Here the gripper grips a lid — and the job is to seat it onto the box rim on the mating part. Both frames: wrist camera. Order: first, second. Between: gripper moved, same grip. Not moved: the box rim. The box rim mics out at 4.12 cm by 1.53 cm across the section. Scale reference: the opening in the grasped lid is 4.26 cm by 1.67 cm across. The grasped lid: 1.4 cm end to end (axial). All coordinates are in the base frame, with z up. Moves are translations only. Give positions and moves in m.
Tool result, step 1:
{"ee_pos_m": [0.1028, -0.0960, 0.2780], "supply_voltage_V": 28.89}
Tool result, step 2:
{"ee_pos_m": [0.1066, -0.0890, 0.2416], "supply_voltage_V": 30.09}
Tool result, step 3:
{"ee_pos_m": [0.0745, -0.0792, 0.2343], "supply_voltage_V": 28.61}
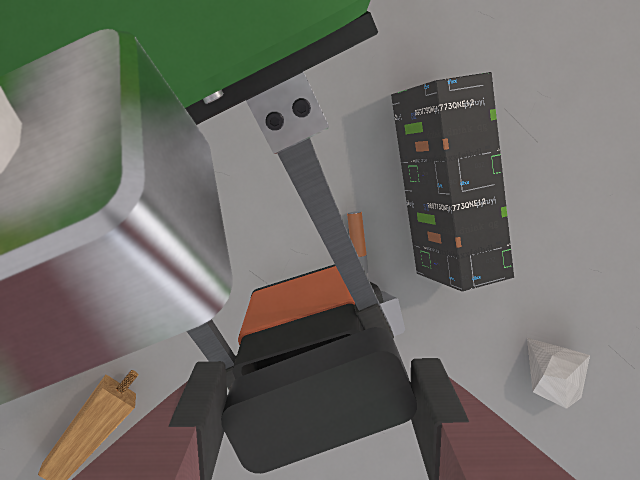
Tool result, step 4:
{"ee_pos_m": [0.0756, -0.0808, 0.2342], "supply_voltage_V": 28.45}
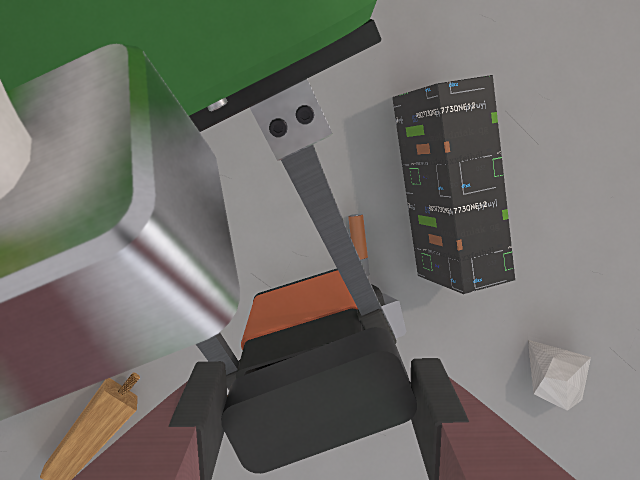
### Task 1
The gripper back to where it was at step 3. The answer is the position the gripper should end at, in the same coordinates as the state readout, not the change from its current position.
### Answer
[0.0745, -0.0792, 0.2343]

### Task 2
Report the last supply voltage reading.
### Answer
28.45 V

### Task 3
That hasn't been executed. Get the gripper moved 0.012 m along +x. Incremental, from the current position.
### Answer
[0.0120, 0.0000, 0.0000]
